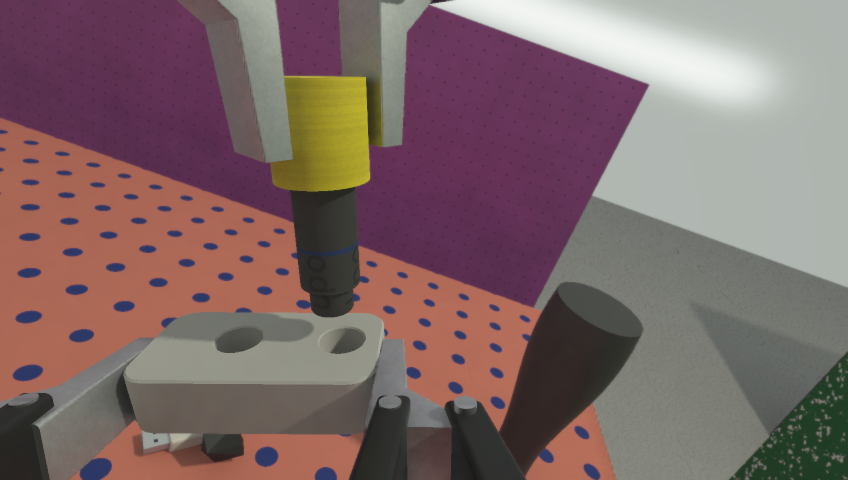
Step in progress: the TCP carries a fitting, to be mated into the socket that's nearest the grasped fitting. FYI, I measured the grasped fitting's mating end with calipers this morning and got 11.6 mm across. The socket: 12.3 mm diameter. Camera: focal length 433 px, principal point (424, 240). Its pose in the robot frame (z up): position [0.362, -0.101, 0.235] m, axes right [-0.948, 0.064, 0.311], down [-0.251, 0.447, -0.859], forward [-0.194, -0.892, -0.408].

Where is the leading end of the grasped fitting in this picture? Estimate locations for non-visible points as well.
(332, 306)
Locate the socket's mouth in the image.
(341, 339)
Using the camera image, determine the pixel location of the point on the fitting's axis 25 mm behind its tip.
(325, 220)
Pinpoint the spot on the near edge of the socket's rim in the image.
(343, 352)
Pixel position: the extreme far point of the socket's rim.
(340, 327)
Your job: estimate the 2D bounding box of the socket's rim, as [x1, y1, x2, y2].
[319, 327, 364, 352]
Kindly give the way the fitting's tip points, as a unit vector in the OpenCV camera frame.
[-0.01, 0.93, 0.37]
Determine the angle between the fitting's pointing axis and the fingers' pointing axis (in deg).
0
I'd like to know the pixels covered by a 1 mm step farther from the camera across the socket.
2.1
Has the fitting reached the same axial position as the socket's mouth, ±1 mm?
no
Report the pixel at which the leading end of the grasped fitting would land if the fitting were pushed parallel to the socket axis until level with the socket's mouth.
(334, 333)
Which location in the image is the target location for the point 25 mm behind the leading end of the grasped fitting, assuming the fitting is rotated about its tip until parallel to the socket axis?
(325, 220)
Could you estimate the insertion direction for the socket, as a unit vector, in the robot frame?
[-0.30, 0.09, -0.95]
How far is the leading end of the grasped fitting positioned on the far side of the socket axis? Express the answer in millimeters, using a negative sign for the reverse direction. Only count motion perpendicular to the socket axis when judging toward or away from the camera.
+3
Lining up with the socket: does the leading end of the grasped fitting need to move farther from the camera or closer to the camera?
closer
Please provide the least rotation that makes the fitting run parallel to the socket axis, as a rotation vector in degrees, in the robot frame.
[0, 0, 0]
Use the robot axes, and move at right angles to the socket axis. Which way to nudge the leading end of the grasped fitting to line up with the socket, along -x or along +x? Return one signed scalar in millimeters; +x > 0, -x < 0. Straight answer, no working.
-2
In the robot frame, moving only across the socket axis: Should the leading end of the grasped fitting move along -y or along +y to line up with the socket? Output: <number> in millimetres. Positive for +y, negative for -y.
+3
